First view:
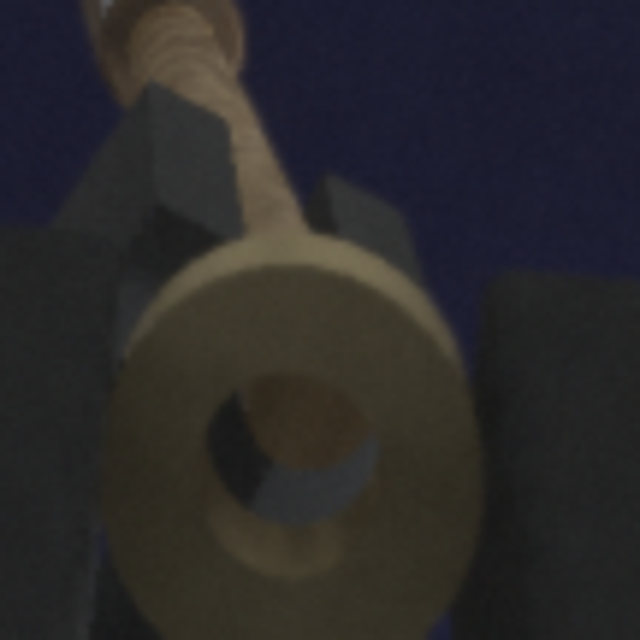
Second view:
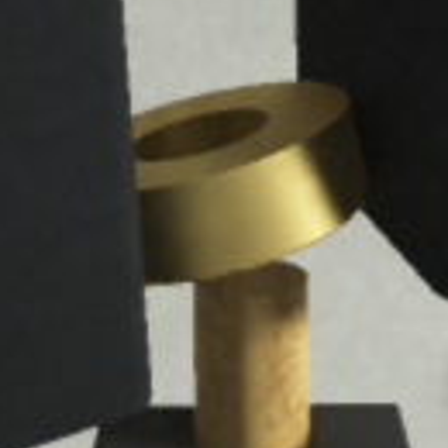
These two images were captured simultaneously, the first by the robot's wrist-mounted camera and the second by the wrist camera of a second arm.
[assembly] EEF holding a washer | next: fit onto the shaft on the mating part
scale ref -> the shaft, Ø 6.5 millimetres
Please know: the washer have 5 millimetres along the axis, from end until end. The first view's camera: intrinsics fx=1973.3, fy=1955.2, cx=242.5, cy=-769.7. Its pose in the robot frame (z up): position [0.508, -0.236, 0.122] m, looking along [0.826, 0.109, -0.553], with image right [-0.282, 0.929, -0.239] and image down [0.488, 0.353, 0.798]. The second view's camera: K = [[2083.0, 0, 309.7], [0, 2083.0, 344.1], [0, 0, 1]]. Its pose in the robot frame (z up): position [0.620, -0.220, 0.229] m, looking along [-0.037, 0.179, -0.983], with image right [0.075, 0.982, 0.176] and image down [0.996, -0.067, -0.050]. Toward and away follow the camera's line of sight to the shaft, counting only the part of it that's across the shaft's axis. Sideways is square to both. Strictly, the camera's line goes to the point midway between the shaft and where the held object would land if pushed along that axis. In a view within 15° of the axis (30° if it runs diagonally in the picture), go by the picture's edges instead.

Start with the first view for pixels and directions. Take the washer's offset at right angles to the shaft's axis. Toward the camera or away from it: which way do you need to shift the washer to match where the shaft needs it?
Away
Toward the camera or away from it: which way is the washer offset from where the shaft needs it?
Toward
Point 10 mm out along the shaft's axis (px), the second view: (249, 102)
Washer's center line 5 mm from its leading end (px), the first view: (289, 470)
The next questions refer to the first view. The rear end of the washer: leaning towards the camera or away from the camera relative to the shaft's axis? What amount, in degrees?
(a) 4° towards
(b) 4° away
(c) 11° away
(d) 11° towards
d
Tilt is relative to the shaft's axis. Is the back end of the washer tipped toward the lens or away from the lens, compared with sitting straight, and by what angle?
Toward the lens, 11°
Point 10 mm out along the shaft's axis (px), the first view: (359, 510)
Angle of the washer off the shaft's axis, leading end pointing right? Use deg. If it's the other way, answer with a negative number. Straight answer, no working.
8
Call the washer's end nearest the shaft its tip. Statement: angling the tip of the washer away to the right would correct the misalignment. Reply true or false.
false
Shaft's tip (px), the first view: (313, 398)
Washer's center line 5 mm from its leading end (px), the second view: (199, 141)
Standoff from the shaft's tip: 3.1 mm
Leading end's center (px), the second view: (222, 226)
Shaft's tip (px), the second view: (250, 276)
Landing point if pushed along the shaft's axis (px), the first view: (280, 395)
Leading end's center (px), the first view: (292, 428)
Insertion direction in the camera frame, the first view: [-0.16, 0.11, 0.98]
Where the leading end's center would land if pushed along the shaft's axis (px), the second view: (223, 280)
